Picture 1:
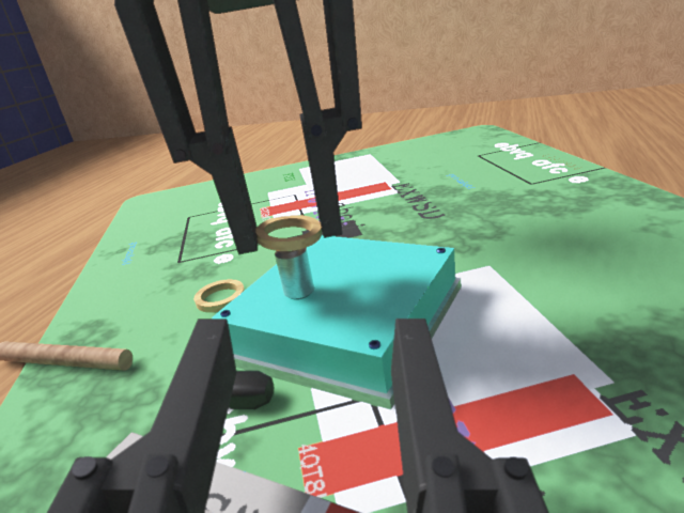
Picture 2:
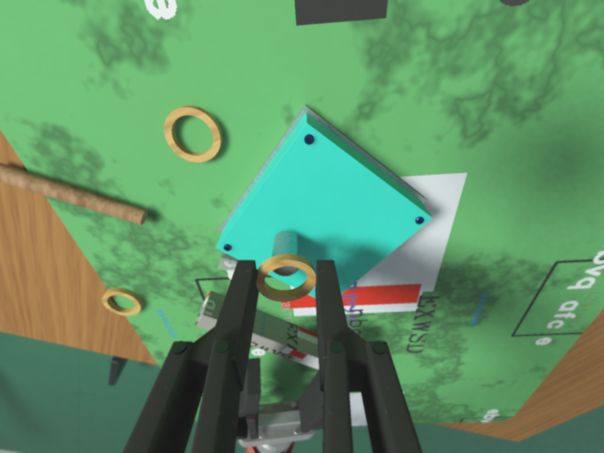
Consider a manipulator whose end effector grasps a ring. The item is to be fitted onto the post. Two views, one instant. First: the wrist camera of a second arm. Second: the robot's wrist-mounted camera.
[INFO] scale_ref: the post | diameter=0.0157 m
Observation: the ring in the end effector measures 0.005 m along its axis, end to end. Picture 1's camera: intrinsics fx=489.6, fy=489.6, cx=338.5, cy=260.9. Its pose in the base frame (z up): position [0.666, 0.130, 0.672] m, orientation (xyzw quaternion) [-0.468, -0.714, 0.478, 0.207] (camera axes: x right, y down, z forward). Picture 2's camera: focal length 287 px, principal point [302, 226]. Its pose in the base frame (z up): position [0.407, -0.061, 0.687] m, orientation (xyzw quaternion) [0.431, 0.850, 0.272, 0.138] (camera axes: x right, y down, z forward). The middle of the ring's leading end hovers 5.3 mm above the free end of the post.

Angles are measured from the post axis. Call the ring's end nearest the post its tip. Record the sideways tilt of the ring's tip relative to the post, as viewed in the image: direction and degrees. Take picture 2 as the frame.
Left, 6.4°

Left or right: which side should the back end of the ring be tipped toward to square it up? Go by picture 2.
Left

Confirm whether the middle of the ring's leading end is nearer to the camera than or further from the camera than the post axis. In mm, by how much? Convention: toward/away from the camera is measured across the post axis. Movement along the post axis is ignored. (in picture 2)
0 mm

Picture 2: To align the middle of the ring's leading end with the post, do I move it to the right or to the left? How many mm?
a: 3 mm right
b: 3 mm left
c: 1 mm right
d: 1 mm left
d

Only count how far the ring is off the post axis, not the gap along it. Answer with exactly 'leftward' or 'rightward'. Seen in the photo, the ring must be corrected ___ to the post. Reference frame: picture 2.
leftward

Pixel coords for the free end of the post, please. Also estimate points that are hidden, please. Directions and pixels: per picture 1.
[289, 247]

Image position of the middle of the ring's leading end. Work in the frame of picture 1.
[289, 237]

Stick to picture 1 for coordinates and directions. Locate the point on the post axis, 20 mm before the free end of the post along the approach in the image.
[281, 208]

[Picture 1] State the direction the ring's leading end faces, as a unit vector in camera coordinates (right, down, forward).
[0.04, 0.88, 0.47]

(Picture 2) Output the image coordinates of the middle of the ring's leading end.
[285, 275]

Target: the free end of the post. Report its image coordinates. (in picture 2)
[284, 268]

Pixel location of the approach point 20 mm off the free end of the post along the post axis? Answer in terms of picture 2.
[282, 297]

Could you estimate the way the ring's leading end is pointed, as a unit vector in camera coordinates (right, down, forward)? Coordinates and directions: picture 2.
[-0.11, -0.59, 0.80]

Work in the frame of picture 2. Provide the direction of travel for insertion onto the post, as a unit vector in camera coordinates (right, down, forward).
[0.00, -0.58, 0.81]

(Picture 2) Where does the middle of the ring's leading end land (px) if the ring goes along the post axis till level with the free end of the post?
[286, 268]

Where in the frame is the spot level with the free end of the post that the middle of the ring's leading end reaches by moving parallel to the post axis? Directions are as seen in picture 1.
[291, 246]

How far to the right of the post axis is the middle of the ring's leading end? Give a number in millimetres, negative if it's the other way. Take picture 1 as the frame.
1

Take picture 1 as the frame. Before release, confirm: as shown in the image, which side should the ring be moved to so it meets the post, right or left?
Left

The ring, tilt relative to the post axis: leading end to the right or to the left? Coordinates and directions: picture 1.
left

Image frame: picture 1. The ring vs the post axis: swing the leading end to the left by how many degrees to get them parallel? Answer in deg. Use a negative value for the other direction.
-6.3
